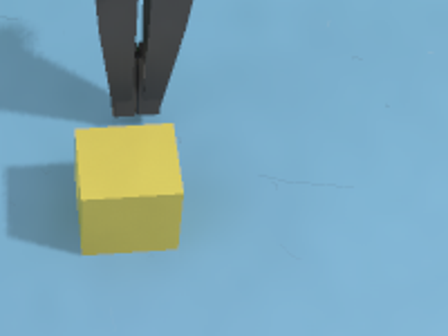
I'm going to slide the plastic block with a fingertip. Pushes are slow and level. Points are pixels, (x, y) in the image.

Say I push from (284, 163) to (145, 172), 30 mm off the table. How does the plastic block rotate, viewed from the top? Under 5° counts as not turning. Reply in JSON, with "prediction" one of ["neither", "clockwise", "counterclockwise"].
{"prediction": "neither"}
